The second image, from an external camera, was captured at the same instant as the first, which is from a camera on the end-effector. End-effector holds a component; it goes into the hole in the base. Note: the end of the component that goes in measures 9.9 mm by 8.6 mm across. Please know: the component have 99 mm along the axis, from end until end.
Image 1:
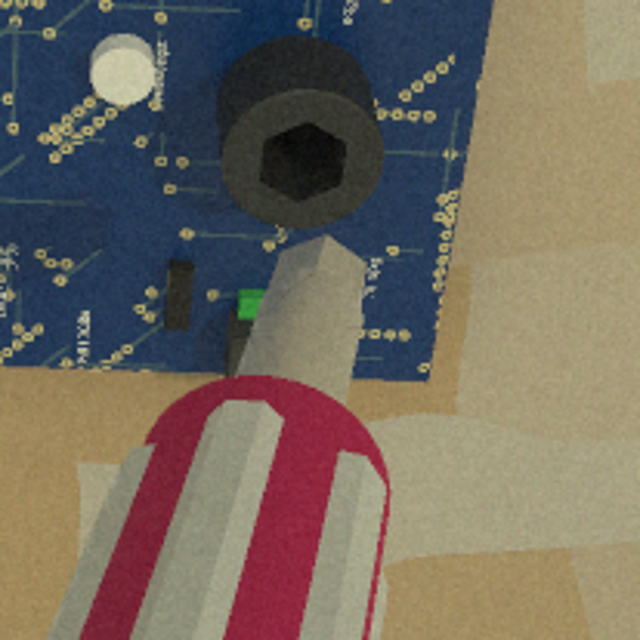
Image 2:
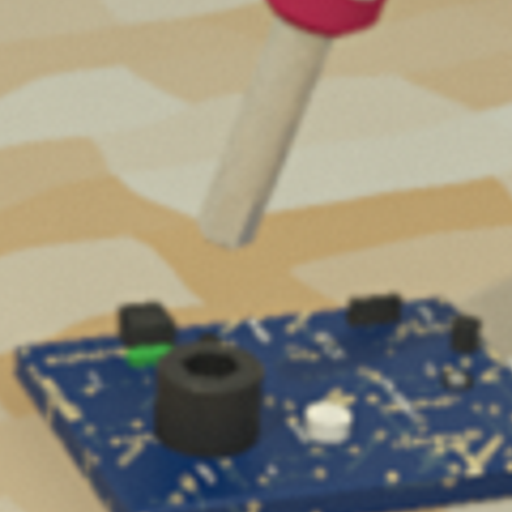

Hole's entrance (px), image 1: [303, 162]
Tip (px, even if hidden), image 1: [321, 277]
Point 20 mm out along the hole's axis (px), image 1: [318, 262]
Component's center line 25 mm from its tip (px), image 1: [292, 382]
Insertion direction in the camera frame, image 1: [0.00, -0.58, 0.82]
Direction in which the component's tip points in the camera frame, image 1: [0.21, -0.40, 0.89]
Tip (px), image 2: [223, 235]
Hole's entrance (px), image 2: [210, 364]
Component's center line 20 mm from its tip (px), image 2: [263, 133]
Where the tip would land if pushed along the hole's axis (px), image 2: [214, 367]
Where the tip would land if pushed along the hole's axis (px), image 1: [301, 154]
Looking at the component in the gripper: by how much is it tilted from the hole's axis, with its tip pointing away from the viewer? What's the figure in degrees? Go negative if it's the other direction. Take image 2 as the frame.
5
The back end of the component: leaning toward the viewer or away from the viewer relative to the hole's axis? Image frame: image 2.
Toward
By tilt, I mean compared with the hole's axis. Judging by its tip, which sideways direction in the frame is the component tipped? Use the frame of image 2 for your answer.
Left
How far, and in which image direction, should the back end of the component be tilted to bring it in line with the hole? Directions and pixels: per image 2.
15° to the left
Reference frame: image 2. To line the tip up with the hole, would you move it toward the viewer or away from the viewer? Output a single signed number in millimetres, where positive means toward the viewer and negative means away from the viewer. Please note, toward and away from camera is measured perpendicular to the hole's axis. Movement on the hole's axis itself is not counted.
-1
